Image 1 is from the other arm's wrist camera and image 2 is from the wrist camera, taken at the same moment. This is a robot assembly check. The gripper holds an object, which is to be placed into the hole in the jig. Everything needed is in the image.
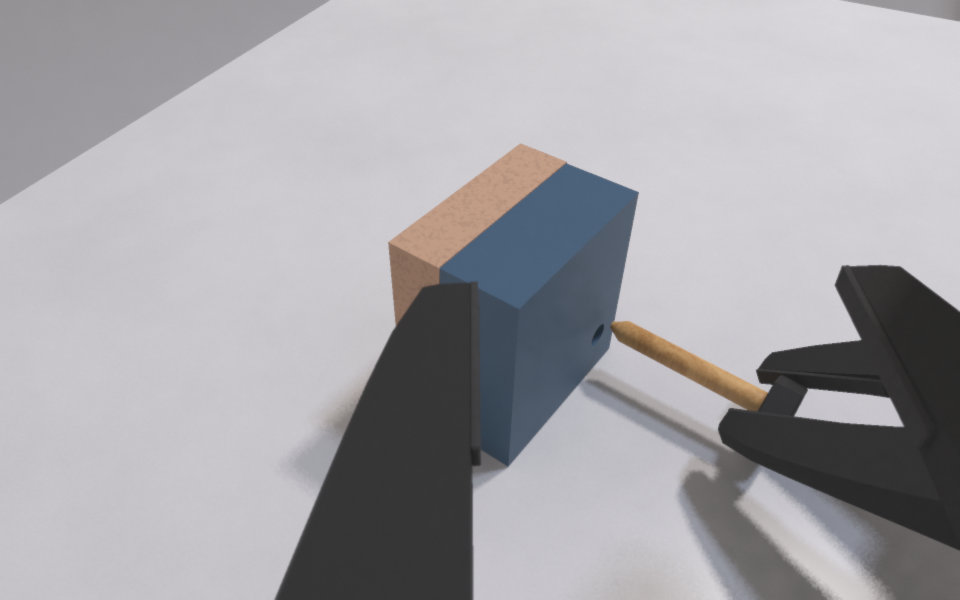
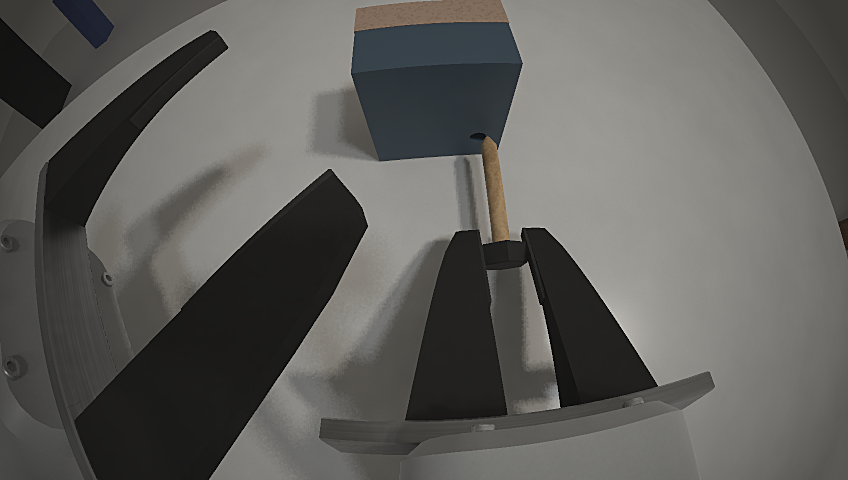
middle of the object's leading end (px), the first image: (611,324)
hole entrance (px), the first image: (597,334)
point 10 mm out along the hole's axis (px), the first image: (628,350)
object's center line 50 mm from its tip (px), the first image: (776,410)
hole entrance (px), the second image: (477,137)
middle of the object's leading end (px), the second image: (487,137)
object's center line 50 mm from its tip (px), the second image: (502,254)
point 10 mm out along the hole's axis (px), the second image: (481,157)
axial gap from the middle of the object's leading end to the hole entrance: 0.23 cm
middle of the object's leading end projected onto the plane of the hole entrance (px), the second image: (486,133)
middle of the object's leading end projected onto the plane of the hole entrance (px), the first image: (604,321)
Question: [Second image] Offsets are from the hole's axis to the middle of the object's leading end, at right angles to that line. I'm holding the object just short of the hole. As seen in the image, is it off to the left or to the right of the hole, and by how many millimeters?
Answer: To the right, 3.9 mm
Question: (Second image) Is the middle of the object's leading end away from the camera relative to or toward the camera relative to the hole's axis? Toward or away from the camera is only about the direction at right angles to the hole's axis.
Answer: toward
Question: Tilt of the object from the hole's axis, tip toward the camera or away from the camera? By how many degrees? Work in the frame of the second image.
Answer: toward, 1°
